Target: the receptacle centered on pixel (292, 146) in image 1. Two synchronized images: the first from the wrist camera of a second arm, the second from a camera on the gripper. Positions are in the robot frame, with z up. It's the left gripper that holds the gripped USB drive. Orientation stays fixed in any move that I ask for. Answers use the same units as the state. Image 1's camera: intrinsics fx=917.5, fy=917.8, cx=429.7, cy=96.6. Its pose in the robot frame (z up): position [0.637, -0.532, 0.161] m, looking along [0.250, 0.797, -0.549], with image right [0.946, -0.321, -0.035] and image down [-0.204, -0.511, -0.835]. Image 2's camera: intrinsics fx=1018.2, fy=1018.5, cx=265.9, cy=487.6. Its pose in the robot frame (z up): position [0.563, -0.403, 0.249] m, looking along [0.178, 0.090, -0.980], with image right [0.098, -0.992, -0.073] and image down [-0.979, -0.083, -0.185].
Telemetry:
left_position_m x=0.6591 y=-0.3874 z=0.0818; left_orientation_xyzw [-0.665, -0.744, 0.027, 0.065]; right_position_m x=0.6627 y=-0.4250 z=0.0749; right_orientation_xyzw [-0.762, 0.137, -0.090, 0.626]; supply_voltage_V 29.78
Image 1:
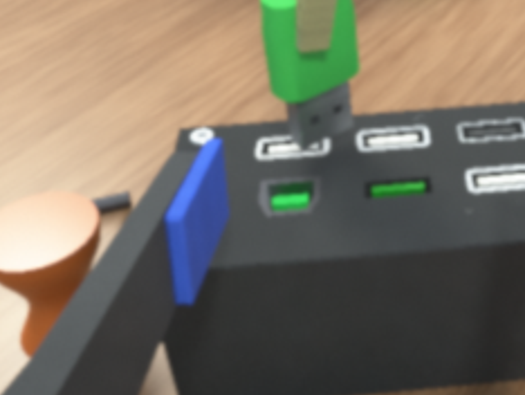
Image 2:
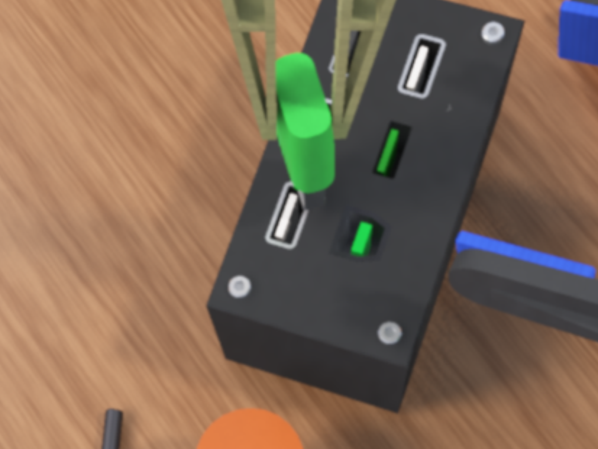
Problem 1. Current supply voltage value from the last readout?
29.78 V
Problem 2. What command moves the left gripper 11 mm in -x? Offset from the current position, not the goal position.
x=-0.0110 y=0.0000 z=0.0000
